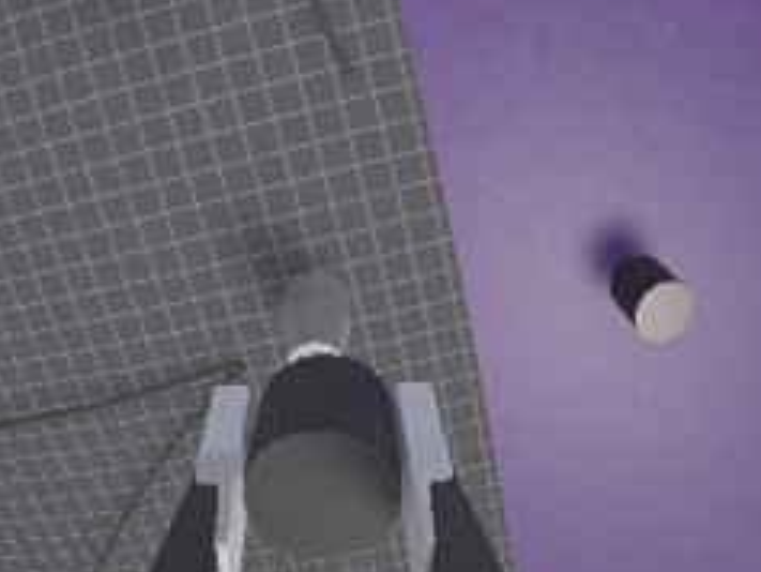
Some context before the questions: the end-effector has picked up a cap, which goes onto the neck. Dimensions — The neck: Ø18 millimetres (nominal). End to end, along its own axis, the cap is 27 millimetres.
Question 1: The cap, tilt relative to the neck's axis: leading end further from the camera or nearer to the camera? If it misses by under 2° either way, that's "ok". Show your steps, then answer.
Leading end at (326, 411)
20 mm back along its center line: (322, 472)
If it were straight, that would be at (328, 481)
The difference has a component of 8.2 px nearer to the camera
At about 4.93 px/mm, that's 8.2 / 4.93 = 1.7 mm
Its rear end leans asin(1.7 / 20) = 5° that way, so its leading end points further from the camera
So: Further
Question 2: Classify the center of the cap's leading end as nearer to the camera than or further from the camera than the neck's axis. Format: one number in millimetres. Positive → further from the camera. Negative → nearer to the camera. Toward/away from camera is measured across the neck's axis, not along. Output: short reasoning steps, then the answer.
Leading end at (326, 411), neck at (315, 368)
Gap along the axis ≈ 89.0 mm
Pushed straight on, it lands at (322, 238)
Its miss has a component of 129.7 px nearer to the camera
Scale that way ≈ 3.04 px/mm
Offset = 129.7 / 3.04 = 42.7 mm
So: -42.7
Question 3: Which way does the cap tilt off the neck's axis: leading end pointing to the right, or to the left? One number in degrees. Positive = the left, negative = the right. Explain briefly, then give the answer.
Leading end at (326, 411)
20 mm back along its center line: (322, 472)
If it were straight, that would be at (328, 481)
The difference has a component of 5.6 px to the left
At about 6.49 px/mm, that's 5.6 / 6.49 = 0.9 mm
Its rear end leans asin(0.9 / 20) = 3° that way, so its leading end points to the right
So: -3
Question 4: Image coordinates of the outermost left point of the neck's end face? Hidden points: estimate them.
(286, 368)
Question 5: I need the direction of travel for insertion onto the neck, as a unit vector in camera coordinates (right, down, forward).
[0.02, -0.23, 0.97]
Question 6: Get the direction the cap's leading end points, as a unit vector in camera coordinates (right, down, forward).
[0.06, -0.14, 0.99]
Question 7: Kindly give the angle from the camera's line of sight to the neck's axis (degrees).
30°
